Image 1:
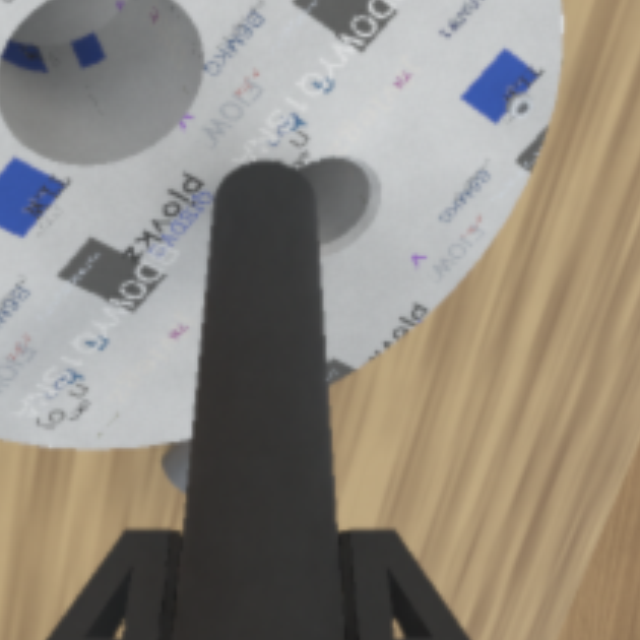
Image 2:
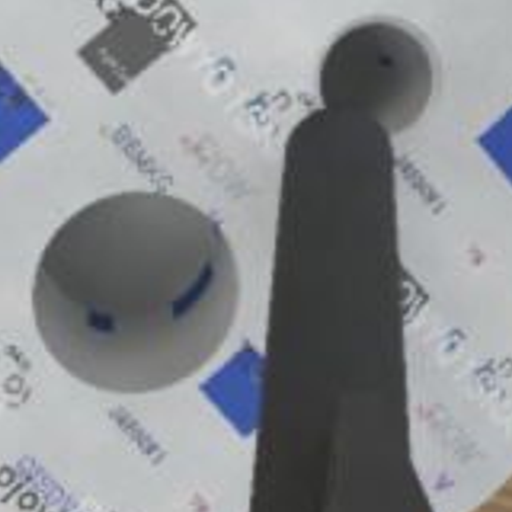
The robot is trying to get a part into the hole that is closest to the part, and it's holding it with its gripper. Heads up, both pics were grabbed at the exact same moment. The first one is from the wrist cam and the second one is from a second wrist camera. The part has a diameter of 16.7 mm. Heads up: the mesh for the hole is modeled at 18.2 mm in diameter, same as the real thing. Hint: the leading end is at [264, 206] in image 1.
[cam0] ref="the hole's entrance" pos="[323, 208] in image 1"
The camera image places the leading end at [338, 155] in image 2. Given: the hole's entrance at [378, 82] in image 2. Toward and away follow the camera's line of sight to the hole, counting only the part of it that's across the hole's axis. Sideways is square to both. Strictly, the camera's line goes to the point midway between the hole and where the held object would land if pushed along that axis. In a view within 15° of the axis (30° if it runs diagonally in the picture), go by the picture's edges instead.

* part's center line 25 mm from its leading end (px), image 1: [263, 292]
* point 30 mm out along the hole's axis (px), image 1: [398, 326]
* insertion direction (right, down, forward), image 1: [-0.34, -0.46, 0.82]
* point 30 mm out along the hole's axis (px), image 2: [428, 111]
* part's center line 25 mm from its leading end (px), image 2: [336, 246]
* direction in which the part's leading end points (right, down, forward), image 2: [0.00, -0.36, 0.93]
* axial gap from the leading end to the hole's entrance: 3.2 mm
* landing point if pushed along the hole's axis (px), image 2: [334, 152]
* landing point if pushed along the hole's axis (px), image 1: [258, 195]
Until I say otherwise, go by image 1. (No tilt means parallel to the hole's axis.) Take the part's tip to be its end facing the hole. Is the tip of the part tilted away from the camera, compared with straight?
Yes
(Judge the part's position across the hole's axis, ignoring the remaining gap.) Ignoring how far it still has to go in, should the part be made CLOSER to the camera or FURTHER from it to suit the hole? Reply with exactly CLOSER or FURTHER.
FURTHER
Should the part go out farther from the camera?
Yes
